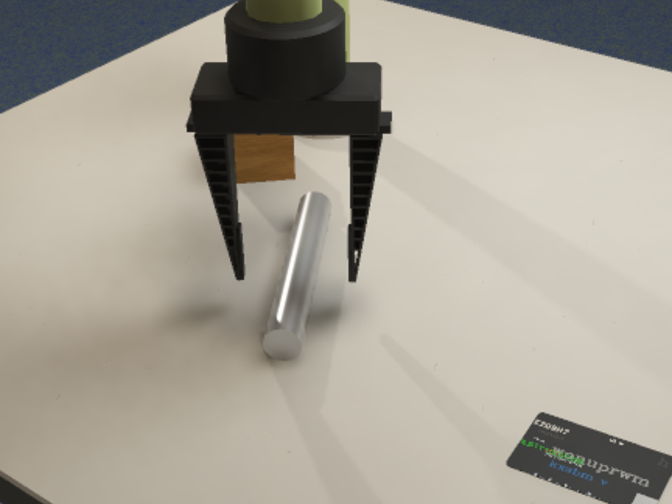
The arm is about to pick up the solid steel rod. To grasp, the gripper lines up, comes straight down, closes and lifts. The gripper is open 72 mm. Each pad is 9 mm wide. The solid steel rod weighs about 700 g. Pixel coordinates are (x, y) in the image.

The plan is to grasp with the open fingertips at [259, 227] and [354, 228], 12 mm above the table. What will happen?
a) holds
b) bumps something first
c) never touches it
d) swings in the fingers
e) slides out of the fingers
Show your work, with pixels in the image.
Way in: clear.
The fingers overlap it by 13 mm from their tips.
Width at the pads: 25 mm
Once gripped, the pads press on it head-on.
Weight: about 700 g
Center of mass: [300, 269], 57 mm horizontally from the middle of where it's gripped
That's more twist than the pads can resist.
Answer: d
